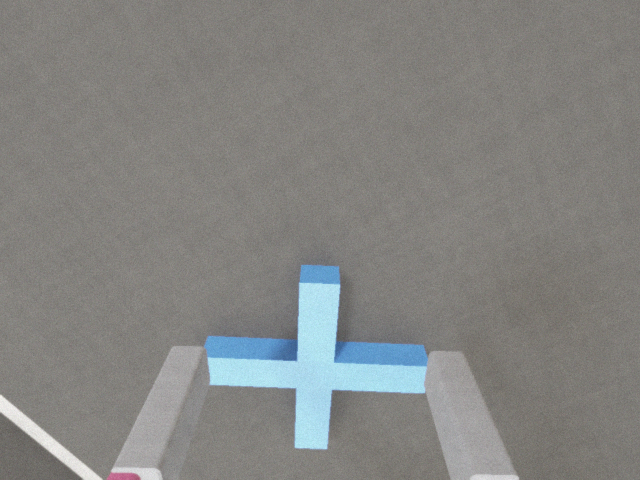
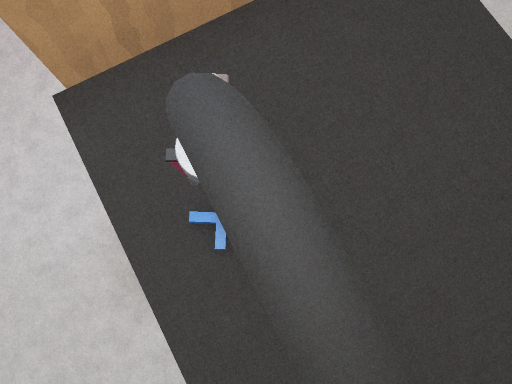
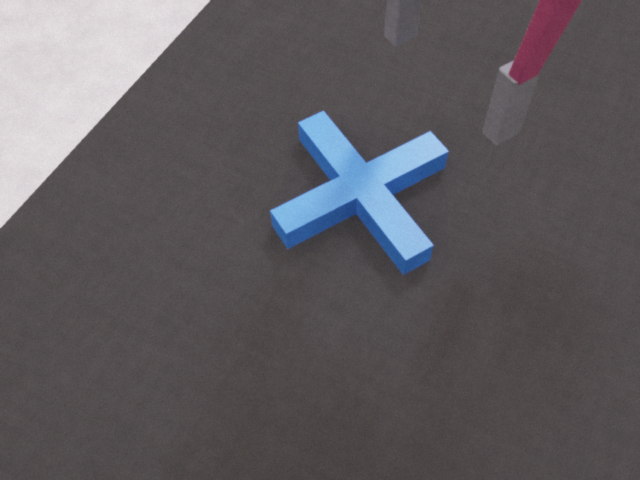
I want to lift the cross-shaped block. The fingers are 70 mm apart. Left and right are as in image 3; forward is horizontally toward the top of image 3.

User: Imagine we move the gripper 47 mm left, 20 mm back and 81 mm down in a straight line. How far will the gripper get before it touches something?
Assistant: About 63 mm
